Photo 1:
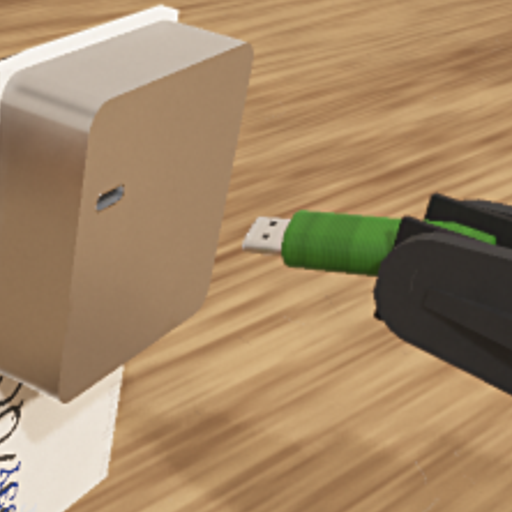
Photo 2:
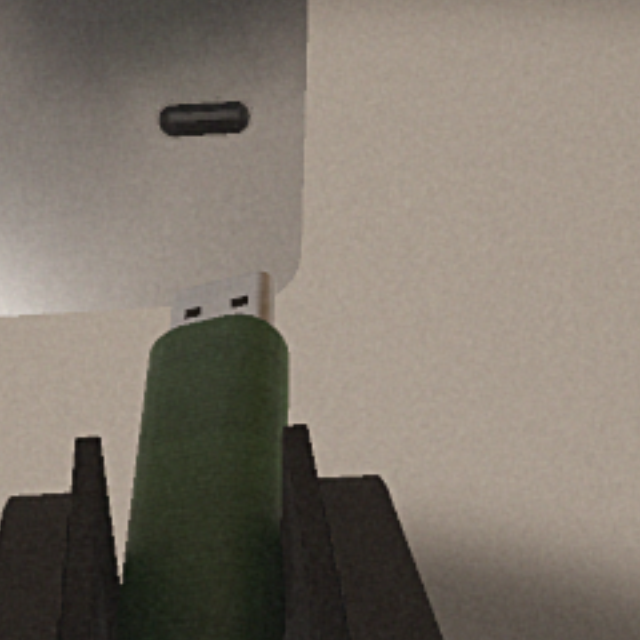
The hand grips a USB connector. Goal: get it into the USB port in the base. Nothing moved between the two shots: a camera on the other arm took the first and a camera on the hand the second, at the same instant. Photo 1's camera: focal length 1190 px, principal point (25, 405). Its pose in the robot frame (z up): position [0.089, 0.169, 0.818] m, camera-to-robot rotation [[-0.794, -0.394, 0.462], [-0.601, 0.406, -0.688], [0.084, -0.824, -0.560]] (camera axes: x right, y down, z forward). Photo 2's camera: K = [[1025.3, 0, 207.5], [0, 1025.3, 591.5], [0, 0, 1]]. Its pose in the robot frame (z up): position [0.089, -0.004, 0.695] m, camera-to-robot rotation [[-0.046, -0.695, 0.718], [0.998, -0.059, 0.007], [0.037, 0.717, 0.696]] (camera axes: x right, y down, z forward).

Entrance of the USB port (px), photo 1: (110, 198)
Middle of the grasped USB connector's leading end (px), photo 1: (251, 234)
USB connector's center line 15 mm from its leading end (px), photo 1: (340, 243)
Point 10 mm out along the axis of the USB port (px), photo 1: (157, 216)
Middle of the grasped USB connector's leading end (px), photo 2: (223, 290)
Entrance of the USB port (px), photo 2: (204, 119)
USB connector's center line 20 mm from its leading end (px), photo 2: (209, 491)
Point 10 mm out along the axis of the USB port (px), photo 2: (209, 160)
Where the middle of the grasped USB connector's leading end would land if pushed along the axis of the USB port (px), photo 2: (207, 151)
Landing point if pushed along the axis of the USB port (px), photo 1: (111, 182)

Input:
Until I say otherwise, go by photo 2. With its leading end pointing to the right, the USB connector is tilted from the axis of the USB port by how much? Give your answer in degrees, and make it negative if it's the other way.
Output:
7

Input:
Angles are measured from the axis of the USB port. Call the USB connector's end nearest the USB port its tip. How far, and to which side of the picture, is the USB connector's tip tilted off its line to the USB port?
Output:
7° to the right

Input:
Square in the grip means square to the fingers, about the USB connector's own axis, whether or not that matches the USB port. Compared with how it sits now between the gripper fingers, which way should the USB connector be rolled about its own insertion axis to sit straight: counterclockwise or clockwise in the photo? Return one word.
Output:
clockwise

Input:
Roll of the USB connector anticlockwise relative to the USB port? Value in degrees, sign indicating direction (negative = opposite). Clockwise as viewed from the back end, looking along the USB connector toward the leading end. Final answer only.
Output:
17

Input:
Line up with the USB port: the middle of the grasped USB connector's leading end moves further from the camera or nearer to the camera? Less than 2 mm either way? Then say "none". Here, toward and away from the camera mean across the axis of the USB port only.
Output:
Nearer

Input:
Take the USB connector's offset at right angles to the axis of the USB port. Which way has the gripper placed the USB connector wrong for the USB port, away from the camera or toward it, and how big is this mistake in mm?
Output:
Away from the camera, 3.0 mm.

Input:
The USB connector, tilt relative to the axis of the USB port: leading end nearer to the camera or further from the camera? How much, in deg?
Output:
12° nearer

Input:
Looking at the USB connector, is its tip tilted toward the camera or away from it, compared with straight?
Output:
toward

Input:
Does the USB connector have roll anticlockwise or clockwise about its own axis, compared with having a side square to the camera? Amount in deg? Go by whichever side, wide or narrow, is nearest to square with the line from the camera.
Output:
22° anticlockwise
